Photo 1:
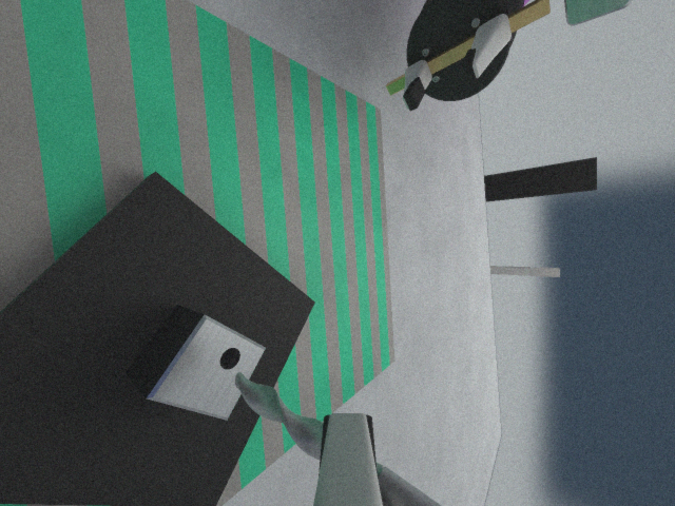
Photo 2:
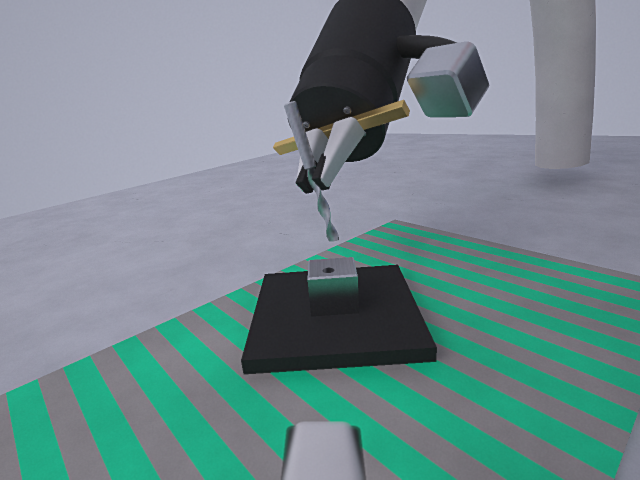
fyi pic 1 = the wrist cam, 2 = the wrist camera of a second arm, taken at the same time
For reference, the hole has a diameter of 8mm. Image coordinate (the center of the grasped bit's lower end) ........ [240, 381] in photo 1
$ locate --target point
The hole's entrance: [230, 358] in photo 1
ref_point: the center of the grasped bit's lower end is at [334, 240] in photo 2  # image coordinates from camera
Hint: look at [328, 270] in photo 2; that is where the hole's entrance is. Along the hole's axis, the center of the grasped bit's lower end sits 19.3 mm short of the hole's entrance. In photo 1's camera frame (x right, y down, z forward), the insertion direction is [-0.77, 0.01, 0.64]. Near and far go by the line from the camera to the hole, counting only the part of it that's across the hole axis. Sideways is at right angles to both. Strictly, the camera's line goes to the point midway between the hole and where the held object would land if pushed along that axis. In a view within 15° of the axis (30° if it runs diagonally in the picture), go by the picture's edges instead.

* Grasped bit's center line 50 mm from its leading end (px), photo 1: [381, 487]
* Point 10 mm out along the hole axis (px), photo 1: [244, 365]
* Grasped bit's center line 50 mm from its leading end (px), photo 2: [310, 166]
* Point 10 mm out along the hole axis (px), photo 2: [327, 256]
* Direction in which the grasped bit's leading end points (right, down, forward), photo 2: [0.30, 0.91, 0.27]
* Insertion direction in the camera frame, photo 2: [0.07, 0.93, 0.37]
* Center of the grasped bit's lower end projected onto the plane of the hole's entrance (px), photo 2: [335, 267]
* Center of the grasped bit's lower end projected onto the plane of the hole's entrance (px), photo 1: [213, 364]

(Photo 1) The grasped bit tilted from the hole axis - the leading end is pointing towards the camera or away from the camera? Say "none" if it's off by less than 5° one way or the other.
Towards

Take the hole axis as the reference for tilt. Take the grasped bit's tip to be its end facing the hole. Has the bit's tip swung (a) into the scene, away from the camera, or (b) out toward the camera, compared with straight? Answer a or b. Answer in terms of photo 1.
b

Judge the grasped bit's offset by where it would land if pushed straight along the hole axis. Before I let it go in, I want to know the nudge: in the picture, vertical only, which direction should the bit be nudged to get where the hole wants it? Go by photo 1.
Up

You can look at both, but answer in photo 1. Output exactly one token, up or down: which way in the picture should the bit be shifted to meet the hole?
up

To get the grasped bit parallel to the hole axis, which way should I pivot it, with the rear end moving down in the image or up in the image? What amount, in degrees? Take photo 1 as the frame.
Up, 4°

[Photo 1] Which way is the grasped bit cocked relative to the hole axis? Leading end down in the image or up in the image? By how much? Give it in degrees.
Up, 4°

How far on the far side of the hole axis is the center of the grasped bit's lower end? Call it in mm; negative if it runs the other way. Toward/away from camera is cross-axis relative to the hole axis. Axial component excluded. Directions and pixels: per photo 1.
-5

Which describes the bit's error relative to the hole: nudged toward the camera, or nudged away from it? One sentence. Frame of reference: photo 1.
It's nudged toward the camera.

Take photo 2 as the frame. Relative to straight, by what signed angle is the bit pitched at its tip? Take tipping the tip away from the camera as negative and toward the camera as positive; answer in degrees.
+5°
